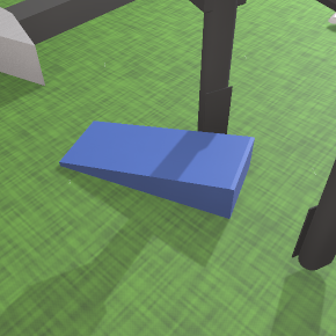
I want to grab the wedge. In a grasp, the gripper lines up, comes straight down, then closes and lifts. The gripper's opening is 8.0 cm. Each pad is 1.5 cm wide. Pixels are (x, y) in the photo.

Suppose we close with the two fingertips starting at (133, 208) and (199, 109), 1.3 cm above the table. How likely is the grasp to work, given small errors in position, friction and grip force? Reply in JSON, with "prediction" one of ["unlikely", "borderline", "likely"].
{"prediction": "borderline"}
